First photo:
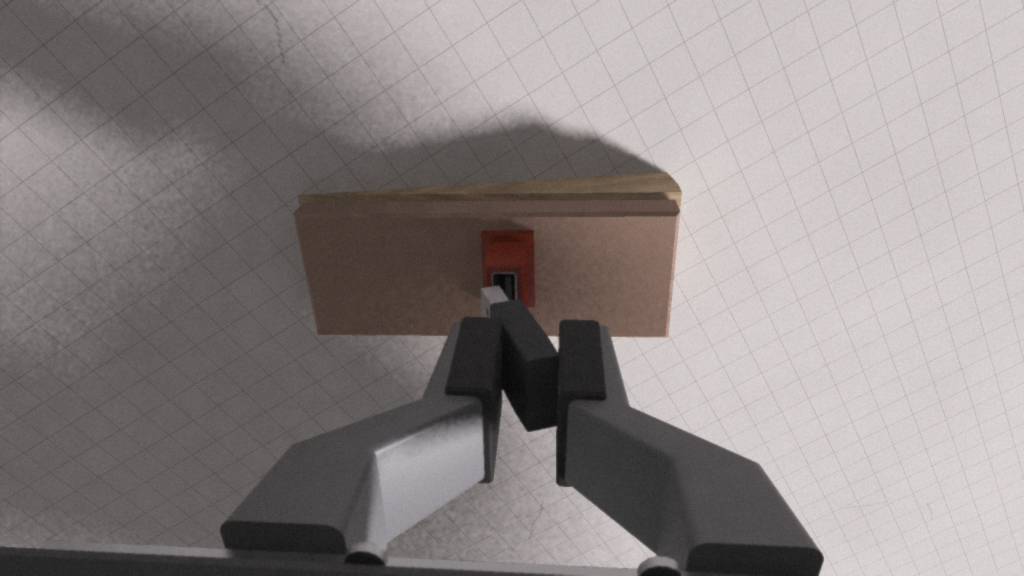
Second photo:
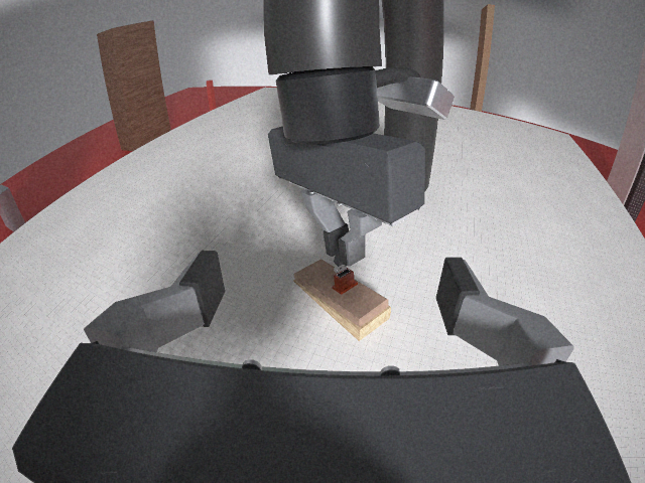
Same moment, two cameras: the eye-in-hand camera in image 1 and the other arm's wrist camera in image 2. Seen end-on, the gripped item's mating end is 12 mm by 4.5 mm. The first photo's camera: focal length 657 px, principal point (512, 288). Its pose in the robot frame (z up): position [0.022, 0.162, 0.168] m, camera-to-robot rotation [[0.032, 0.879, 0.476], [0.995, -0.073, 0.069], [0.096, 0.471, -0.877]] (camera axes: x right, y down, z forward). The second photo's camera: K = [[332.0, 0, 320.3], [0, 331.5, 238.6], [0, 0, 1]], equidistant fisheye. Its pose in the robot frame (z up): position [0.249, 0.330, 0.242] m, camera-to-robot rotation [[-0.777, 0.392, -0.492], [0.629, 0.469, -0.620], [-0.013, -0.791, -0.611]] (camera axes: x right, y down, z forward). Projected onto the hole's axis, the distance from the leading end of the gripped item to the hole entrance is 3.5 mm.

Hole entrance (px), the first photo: (504, 297)
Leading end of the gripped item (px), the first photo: (490, 309)
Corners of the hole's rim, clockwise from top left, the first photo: (492, 273), (514, 273), (516, 320), (495, 320)
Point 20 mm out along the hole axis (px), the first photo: (497, 344)
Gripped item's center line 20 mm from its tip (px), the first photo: (517, 352)
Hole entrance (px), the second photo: (343, 273)
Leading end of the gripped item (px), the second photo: (340, 269)
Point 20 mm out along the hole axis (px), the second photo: (342, 254)
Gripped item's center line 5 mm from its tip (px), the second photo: (341, 265)
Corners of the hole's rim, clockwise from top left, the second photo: (336, 275), (346, 269), (350, 271), (340, 277)
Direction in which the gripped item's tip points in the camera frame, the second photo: [-0.15, 0.69, 0.71]
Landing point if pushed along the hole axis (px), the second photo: (340, 272)
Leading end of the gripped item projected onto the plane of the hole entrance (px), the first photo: (491, 302)
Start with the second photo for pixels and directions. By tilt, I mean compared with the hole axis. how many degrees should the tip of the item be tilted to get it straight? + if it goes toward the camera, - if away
+16°
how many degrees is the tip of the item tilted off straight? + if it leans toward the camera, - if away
-16°
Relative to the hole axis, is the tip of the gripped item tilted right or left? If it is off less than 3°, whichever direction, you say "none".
Left
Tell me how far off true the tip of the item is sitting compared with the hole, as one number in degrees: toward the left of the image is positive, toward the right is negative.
15°
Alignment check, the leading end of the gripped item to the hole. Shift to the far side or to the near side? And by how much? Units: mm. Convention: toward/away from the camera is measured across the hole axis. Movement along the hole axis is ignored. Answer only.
1.6 mm to the near side
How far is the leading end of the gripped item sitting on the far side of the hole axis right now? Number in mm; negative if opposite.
1.6
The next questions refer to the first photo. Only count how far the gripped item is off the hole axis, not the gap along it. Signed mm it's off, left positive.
2.8 mm
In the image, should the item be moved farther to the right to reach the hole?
Yes
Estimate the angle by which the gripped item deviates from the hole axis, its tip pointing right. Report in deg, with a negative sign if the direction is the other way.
-21
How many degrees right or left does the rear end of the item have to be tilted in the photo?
21° left.
